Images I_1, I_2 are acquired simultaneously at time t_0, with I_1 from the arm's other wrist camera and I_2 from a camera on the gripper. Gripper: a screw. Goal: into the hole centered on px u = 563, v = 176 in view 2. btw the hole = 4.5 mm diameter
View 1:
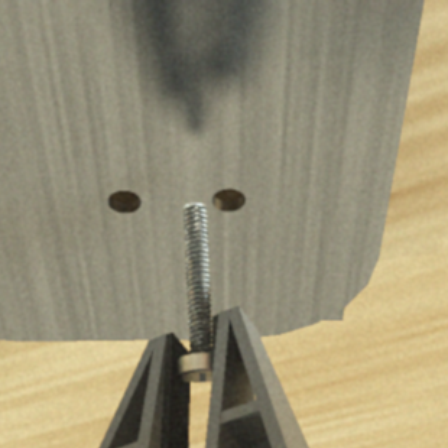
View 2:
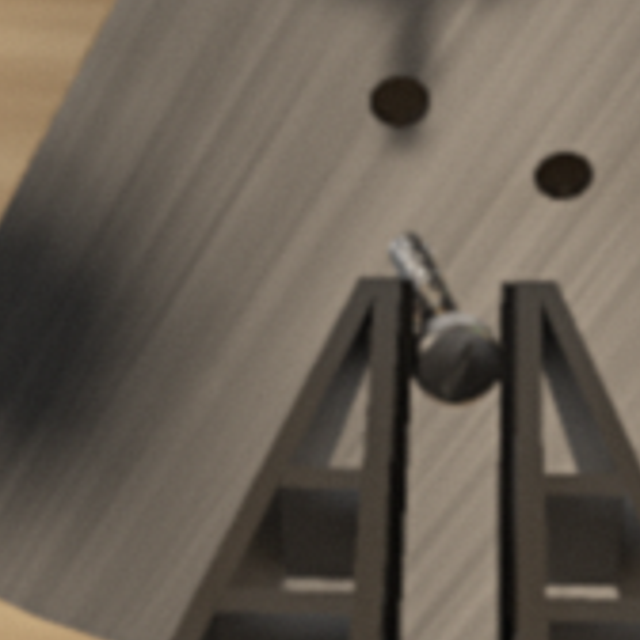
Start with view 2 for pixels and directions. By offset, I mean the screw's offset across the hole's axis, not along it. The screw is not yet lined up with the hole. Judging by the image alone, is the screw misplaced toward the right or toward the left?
Toward the left
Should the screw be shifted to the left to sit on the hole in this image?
No
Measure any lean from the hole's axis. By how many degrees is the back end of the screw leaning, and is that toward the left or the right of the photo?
8°, toward the right.
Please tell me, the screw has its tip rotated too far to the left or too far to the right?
Too far to the left.
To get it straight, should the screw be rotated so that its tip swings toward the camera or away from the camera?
Toward the camera
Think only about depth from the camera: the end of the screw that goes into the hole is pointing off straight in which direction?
Away from the camera
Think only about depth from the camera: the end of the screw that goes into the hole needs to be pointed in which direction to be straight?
Toward the camera
